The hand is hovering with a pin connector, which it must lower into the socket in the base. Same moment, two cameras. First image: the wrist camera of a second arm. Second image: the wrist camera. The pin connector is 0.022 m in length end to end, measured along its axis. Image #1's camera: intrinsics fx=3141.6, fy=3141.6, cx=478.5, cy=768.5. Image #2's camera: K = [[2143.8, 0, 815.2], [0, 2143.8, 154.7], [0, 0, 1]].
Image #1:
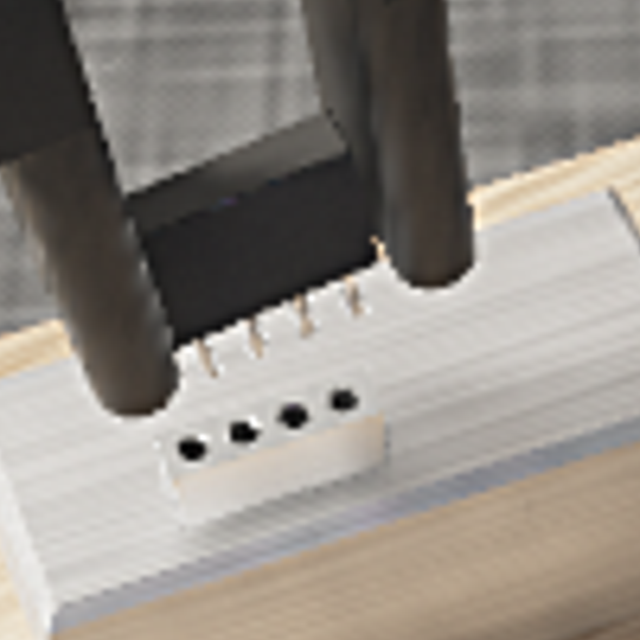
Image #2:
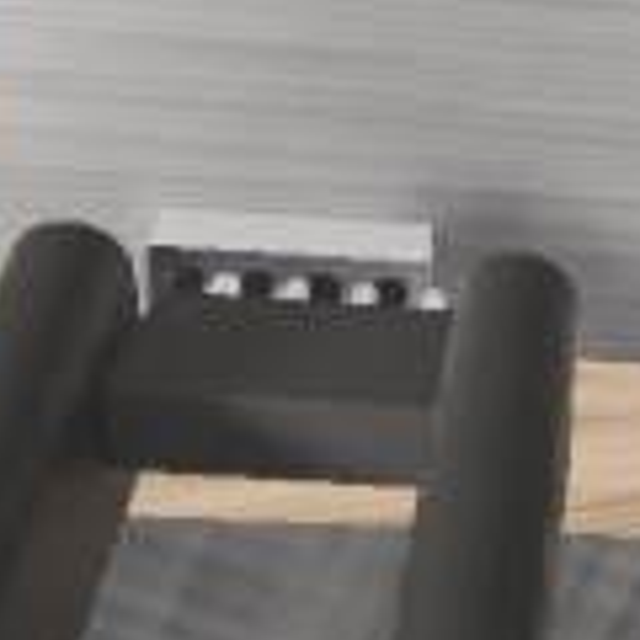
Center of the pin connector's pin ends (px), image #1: [283, 340]
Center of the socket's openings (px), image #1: [268, 423]
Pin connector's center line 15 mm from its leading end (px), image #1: [247, 231]
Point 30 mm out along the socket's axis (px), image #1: [226, 191]
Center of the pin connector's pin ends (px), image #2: [331, 294]
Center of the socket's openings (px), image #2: [290, 291]
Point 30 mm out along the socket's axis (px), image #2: [250, 488]
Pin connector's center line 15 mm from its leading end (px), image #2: [292, 388]
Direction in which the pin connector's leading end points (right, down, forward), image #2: [-0.04, -0.36, 0.93]
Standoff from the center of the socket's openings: 7 mm
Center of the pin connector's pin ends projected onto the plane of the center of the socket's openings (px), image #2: [337, 256]
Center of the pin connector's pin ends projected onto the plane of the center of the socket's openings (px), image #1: [291, 390]
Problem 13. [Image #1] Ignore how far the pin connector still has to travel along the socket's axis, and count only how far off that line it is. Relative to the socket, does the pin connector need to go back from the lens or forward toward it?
Forward toward the lens, 4 mm.
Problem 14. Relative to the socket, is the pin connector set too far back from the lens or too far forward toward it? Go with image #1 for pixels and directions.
Too far back from the lens, 4 mm.
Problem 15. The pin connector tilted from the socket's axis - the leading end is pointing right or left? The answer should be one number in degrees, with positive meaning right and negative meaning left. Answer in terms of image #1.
6
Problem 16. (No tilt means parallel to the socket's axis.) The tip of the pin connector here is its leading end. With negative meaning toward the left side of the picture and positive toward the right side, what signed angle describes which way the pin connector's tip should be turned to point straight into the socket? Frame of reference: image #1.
-6°
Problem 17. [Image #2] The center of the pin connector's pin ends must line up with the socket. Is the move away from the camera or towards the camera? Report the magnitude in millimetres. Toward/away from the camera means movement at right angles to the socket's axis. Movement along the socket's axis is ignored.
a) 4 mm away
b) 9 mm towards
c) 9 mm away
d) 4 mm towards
a
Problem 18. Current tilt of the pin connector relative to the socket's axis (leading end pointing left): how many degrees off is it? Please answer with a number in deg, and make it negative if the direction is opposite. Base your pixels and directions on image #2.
-6
